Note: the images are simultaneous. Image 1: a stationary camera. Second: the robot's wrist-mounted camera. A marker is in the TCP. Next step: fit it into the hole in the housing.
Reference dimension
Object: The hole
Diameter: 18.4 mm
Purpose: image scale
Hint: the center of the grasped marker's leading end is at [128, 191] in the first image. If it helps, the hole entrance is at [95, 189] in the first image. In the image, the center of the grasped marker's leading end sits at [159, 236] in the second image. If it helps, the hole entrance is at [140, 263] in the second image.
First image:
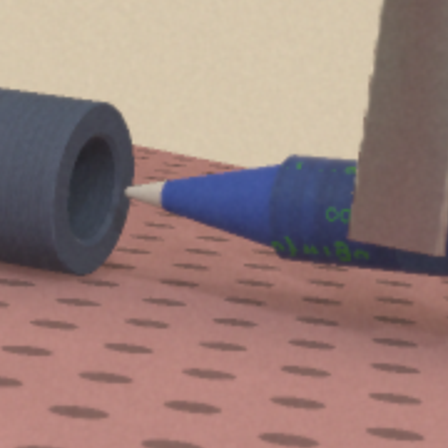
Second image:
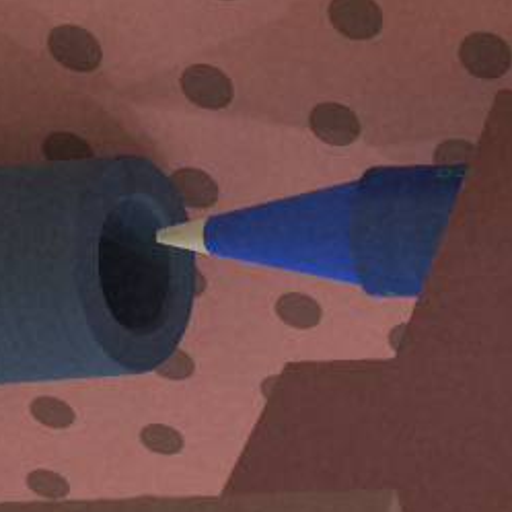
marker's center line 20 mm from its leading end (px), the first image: [230, 201]
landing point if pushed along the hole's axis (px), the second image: [129, 238]
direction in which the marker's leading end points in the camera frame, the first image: [-0.87, -0.06, 0.48]
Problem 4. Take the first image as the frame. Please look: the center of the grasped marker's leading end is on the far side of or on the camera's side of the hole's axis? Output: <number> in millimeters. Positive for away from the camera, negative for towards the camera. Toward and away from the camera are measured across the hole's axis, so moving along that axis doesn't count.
4.3
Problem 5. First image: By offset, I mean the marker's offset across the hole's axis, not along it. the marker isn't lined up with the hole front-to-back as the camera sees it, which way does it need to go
forward, toward the camera
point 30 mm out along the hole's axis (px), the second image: [347, 247]
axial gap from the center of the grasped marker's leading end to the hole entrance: 4.4 mm
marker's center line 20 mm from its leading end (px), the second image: [297, 233]
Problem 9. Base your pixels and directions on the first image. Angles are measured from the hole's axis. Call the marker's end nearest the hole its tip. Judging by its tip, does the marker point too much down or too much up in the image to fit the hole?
down
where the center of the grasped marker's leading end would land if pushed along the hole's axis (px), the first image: [106, 188]
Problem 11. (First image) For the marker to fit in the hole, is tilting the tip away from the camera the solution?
No
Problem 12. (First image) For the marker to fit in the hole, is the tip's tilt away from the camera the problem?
Yes
